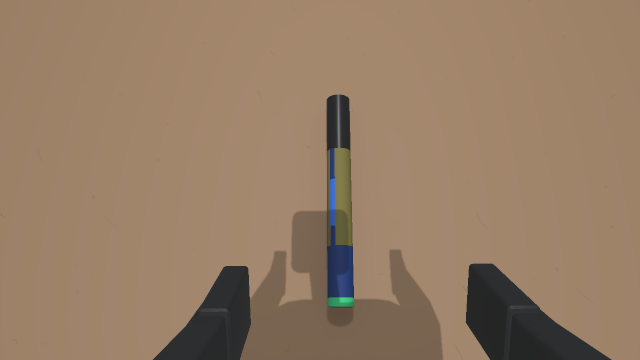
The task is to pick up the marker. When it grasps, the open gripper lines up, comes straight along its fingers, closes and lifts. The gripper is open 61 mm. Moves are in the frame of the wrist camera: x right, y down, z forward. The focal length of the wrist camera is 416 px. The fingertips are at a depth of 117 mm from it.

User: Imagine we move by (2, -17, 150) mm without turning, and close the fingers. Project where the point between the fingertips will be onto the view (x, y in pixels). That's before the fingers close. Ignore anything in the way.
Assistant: (339, 204)

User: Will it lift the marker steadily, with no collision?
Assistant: Yes
